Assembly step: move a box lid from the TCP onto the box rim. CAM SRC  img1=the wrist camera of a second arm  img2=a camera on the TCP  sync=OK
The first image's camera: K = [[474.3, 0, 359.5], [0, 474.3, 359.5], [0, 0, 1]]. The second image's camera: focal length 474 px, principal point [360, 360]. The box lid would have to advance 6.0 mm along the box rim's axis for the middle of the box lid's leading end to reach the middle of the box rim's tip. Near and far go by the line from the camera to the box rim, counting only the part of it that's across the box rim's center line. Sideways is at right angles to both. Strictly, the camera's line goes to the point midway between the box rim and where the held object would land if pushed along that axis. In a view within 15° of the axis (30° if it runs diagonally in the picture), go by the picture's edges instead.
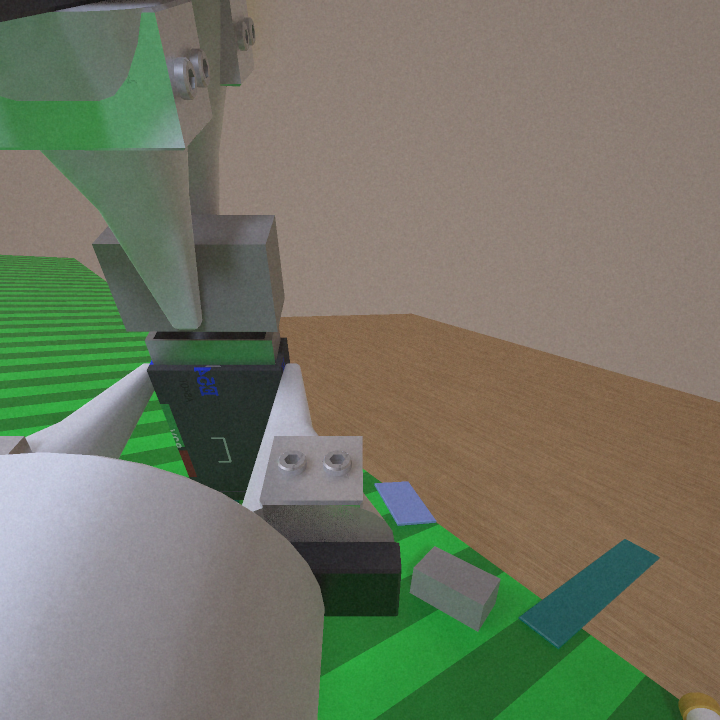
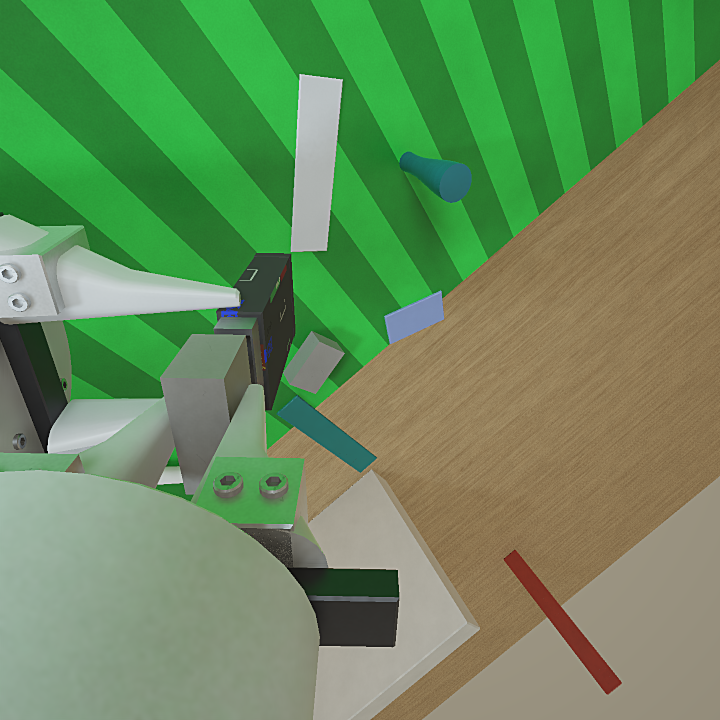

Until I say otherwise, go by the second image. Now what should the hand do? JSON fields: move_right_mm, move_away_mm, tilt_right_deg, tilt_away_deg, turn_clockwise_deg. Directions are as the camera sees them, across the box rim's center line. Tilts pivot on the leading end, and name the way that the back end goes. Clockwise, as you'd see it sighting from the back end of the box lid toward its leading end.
{"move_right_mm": 1.6, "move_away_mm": -1.7, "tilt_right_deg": 0, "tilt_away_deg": 0, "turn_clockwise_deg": 0}
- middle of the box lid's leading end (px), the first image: [209, 314]
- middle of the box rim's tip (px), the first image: [213, 327]
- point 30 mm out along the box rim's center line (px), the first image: [187, 225]
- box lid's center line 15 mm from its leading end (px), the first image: [197, 264]
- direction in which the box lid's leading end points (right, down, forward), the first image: [0.00, 0.76, 0.66]
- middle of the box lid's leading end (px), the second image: [227, 390]
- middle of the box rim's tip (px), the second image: [238, 377]
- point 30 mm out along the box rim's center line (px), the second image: [211, 437]
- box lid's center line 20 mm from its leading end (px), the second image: [208, 430]
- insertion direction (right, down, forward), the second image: [0.01, -0.48, 0.88]
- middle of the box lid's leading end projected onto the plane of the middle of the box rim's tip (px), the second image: [232, 380]
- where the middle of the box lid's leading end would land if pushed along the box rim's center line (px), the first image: [214, 332]
